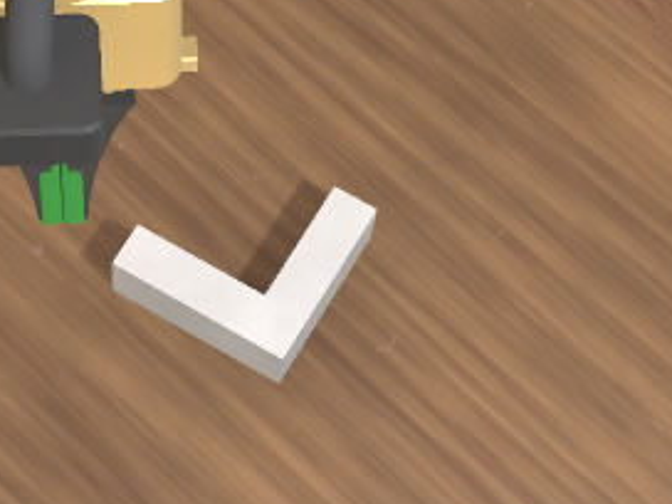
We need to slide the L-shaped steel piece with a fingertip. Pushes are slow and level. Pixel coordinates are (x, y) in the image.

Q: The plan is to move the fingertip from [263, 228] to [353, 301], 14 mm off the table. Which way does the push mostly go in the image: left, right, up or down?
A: right

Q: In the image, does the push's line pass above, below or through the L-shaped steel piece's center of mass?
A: Above it

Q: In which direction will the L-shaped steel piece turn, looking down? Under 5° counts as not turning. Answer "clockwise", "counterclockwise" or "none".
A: clockwise
